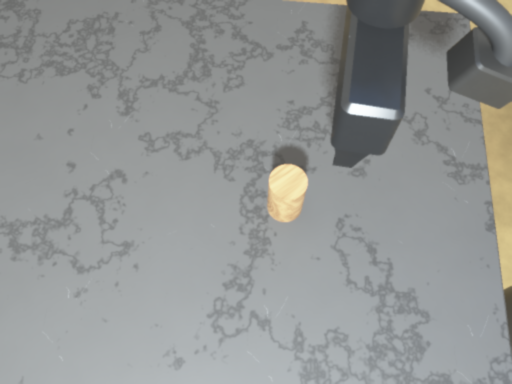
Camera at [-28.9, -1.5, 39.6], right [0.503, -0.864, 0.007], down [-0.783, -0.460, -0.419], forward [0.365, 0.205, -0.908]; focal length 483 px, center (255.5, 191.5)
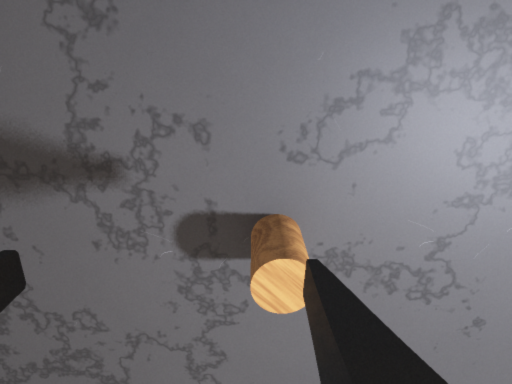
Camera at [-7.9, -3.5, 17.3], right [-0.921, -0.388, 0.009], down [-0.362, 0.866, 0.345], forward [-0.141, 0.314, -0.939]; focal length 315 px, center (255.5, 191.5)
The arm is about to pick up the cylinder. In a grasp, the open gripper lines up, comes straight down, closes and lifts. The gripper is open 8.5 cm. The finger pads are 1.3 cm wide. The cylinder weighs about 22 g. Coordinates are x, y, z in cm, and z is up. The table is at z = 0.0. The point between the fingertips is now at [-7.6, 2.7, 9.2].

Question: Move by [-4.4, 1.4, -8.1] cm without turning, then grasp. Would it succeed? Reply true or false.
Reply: true

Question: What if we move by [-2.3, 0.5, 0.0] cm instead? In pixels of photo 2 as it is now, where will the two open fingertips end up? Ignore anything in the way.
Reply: [93, 304] and [362, 311]
